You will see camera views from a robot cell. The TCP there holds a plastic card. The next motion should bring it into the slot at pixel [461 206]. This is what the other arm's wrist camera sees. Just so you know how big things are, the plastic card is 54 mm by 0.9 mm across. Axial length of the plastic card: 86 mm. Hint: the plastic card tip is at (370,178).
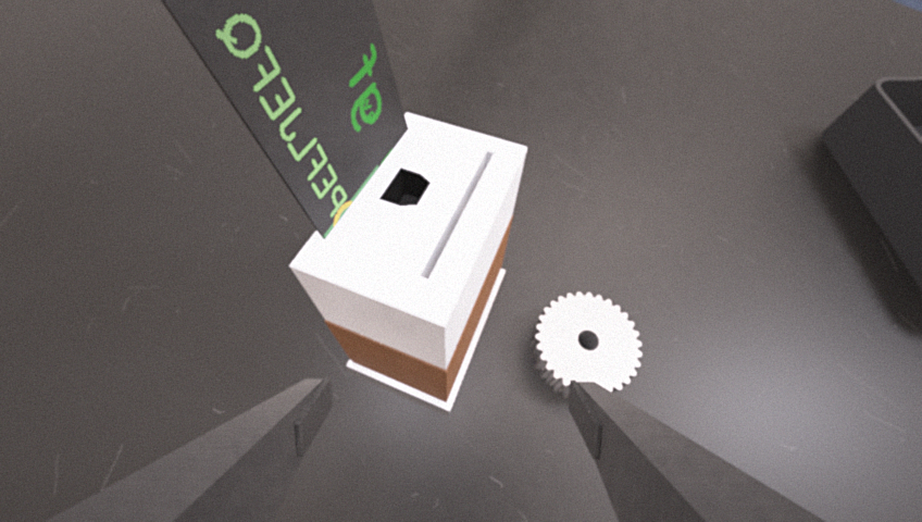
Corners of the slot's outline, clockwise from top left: (486,149), (494,151), (428,278), (419,274)
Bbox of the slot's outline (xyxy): [419, 149, 494, 278]
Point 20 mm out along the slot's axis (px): (463,158)
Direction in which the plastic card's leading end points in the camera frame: [0.14, 0.59, 0.80]
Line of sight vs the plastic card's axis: 52°
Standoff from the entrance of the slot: 0.3 mm
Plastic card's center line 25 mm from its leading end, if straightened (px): (355,114)
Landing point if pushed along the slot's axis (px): (370,179)
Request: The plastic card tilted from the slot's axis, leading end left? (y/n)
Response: No
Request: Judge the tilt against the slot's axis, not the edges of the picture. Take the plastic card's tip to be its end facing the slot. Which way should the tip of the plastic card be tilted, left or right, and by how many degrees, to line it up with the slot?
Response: Left, 9 degrees
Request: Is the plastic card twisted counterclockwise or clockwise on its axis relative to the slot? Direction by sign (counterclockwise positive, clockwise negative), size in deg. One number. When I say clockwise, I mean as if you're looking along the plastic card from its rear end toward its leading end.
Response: -1
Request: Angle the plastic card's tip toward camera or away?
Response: away
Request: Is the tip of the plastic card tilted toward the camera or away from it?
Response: toward
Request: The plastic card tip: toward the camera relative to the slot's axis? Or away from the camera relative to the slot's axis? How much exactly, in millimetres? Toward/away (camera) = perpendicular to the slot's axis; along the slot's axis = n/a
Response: 14.9 mm away
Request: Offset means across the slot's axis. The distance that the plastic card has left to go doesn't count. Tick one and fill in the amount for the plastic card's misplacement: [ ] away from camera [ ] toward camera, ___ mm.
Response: Away from camera, 14.9 mm
